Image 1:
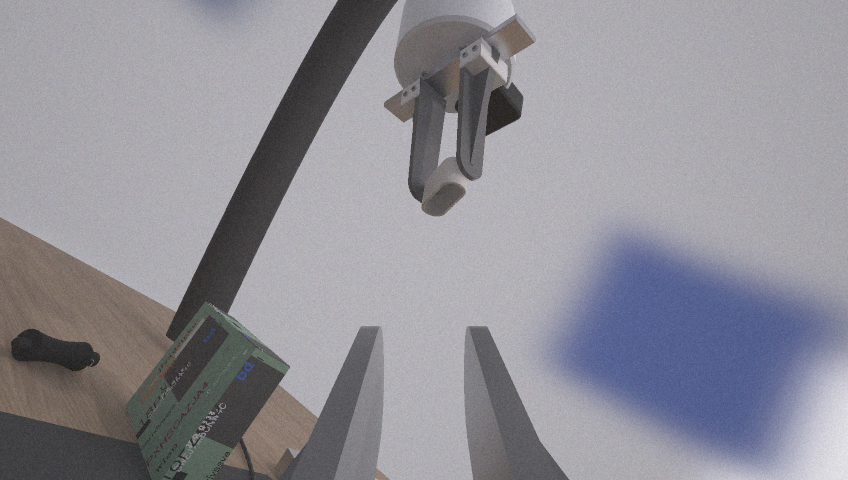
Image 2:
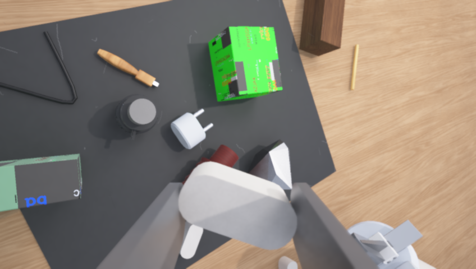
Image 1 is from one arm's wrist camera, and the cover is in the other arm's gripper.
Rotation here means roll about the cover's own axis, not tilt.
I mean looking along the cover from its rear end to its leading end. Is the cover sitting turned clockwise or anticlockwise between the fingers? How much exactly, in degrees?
Clockwise, 20 degrees

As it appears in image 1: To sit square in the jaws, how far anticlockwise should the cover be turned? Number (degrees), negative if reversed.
-20

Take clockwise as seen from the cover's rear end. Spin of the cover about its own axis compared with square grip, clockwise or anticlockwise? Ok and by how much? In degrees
Clockwise, 20 degrees
